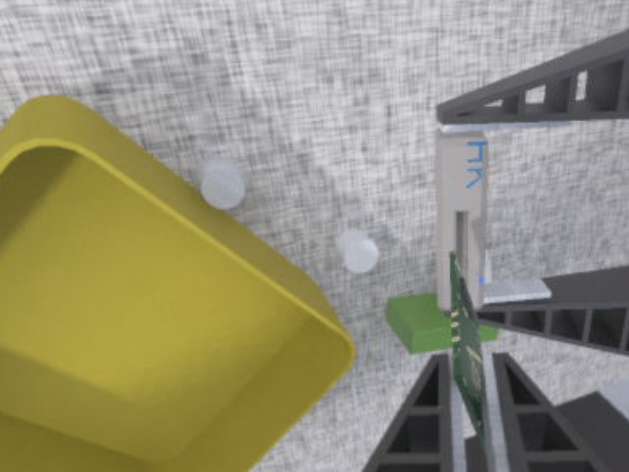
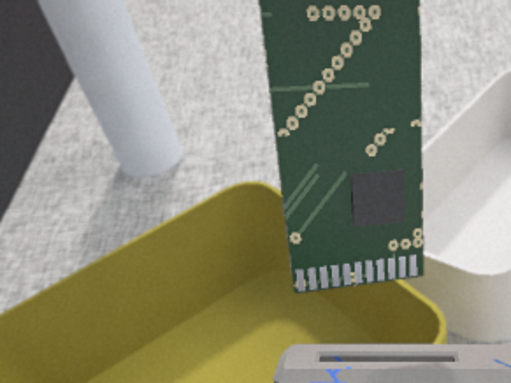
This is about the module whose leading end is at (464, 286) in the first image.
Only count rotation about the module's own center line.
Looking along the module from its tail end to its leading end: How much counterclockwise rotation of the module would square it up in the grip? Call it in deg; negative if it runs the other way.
-18
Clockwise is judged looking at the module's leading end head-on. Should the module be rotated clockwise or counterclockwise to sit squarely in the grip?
Counterclockwise
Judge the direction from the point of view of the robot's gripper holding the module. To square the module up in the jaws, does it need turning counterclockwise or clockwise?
Clockwise
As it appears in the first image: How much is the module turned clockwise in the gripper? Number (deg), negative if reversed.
-18
